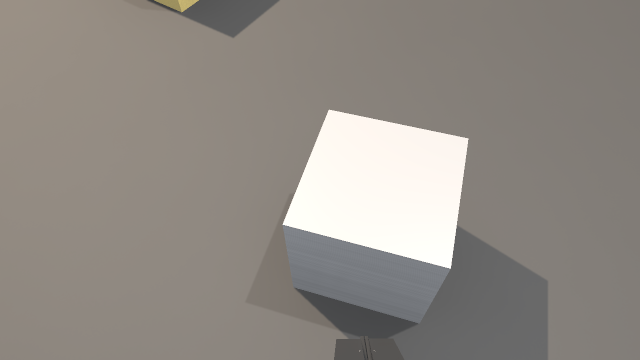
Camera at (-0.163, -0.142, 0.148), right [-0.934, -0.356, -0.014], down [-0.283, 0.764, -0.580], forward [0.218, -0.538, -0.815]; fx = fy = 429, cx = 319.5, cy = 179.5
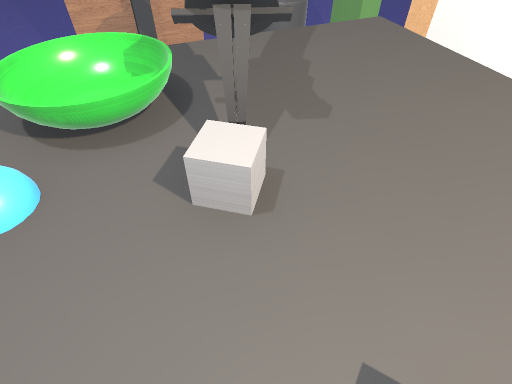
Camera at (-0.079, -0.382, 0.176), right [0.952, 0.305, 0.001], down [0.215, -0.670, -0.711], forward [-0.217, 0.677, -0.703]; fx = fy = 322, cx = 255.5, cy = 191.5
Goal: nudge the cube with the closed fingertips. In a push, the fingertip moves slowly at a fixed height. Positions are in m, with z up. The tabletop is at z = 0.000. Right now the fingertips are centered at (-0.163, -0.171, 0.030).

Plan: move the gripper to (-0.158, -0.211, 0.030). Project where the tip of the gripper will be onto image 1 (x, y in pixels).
(388, 223)

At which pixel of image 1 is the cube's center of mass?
(374, 218)

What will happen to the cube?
It slides, and turns counterclockwise by about 20° (seen from above).

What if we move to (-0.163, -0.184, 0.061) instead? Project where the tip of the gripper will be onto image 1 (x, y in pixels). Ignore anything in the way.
(391, 260)
